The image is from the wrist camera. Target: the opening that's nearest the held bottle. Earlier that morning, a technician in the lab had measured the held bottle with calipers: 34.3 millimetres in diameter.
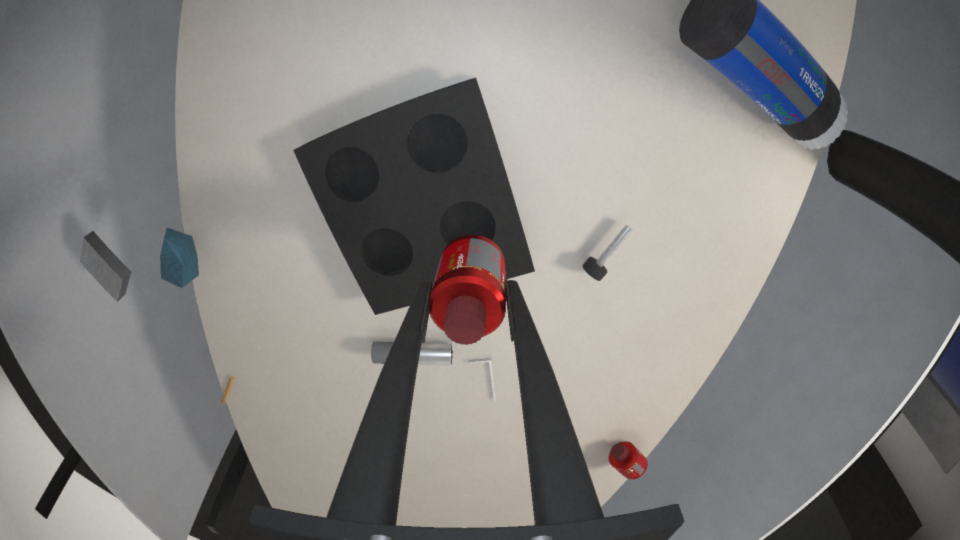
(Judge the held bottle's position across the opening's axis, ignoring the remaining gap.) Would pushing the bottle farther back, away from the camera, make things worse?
Yes
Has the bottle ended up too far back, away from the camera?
Yes
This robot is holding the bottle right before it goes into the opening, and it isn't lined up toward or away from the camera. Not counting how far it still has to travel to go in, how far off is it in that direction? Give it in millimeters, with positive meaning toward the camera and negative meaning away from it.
-1.7 mm
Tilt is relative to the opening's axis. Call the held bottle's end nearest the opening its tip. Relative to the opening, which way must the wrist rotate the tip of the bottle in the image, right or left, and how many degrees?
Left, 3.3 degrees
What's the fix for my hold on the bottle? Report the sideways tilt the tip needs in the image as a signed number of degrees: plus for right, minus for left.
-3.3°
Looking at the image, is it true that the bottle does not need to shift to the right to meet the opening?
Yes
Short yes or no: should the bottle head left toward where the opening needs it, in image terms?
Yes
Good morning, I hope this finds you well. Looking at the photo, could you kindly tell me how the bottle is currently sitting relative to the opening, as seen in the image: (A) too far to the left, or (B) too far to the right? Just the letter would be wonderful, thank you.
B
